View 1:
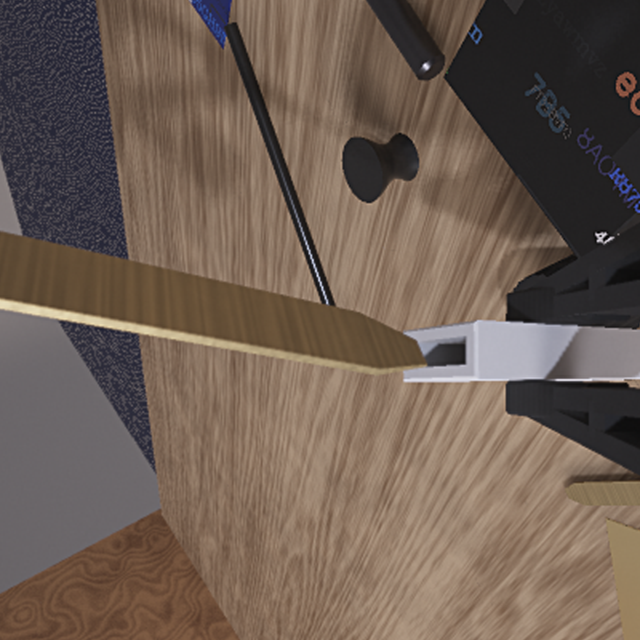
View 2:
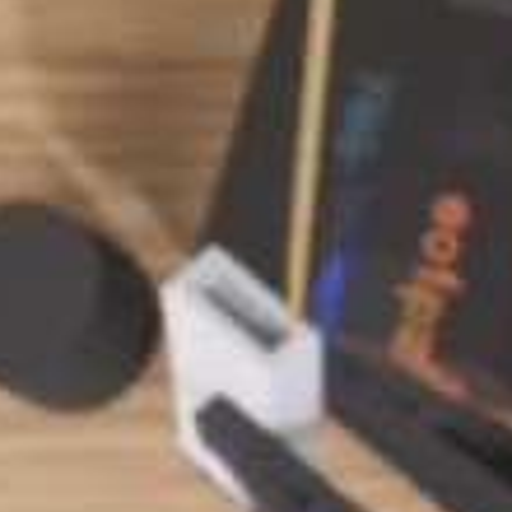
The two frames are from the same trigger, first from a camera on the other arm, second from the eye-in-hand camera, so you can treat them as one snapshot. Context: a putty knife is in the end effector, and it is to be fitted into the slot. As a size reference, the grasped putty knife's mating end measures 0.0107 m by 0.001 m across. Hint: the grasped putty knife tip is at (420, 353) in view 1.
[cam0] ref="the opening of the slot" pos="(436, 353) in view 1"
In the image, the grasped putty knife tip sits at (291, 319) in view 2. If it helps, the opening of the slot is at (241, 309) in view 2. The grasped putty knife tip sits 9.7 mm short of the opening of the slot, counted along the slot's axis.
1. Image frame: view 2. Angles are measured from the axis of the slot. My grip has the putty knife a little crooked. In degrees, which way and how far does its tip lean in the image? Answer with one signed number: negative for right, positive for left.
4.1°

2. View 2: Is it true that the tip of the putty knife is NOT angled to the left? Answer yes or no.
no

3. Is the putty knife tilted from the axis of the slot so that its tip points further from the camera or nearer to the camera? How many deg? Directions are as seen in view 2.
8.6° nearer

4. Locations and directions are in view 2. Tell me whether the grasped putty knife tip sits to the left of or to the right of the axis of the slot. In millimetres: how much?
5.7 mm right

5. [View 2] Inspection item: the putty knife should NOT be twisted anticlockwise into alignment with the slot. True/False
False

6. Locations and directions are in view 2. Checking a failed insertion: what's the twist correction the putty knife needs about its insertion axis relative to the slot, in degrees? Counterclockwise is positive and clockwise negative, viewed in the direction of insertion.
46.6°

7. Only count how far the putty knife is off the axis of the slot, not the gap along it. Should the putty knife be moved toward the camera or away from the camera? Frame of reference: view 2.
away from the camera

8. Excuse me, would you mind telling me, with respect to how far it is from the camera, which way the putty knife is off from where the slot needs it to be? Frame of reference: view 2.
Too near the camera

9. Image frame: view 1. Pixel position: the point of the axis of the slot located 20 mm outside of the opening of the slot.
(317, 350)

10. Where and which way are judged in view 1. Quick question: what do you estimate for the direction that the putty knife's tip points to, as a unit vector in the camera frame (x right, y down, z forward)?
[0.86, 0.15, 0.48]

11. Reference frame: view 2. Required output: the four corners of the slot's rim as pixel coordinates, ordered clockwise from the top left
(188, 284), (213, 264), (294, 334), (270, 356)

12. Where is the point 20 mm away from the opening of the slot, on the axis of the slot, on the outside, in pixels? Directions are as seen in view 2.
(236, 218)

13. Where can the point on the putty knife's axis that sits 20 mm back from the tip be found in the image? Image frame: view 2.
(302, 201)

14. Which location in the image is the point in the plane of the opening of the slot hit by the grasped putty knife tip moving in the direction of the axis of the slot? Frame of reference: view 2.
(292, 360)

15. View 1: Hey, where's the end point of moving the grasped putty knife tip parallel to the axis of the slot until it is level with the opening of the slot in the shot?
(477, 354)
